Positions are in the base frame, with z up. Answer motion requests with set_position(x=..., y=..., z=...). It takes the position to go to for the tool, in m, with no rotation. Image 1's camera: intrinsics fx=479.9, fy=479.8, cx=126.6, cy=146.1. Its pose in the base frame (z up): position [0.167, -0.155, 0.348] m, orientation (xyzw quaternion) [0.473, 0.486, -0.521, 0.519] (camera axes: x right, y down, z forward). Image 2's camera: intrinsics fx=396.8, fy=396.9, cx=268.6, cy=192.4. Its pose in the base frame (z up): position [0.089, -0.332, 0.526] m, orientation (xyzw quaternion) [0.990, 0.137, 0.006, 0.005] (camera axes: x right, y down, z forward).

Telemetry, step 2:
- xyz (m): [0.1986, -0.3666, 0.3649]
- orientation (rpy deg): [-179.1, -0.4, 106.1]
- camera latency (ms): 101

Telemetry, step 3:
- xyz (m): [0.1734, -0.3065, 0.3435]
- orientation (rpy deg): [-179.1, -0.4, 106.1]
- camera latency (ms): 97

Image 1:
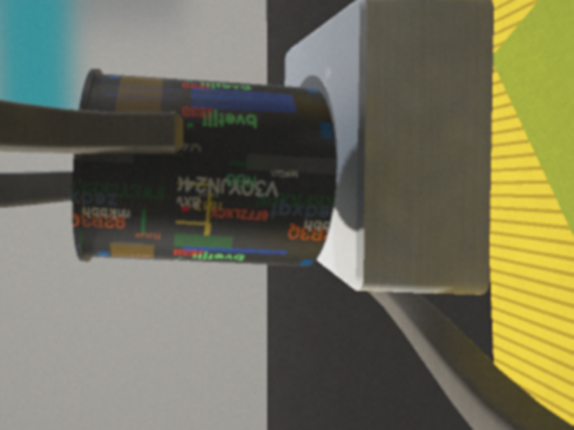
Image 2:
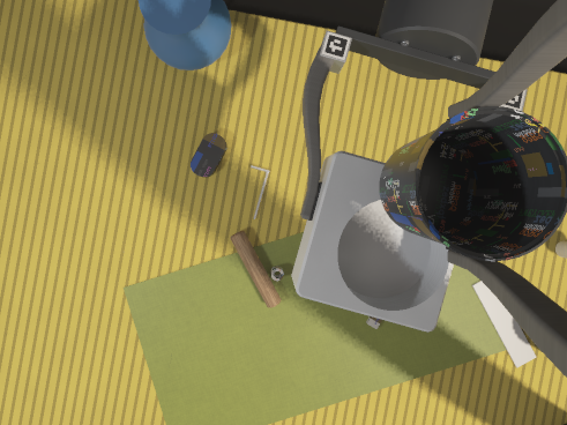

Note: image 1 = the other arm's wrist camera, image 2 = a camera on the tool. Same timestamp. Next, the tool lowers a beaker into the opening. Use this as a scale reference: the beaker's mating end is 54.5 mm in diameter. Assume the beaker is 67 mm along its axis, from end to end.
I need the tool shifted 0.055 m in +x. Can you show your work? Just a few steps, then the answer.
Now at [0.1734, -0.3065, 0.3435]
Move by [0.0550, 0.0000, 0.0000]
x: 0.1734 + 0.0550 = 0.2284
y: -0.3065 + 0.0000 = -0.3065
z: 0.3435 + 0.0000 = 0.3435
So: set_position(x=0.2284, y=-0.3065, z=0.3435)
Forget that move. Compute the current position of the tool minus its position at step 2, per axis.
[-0.0252, 0.0601, -0.0214]
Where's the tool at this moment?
[0.1734, -0.3065, 0.3435]
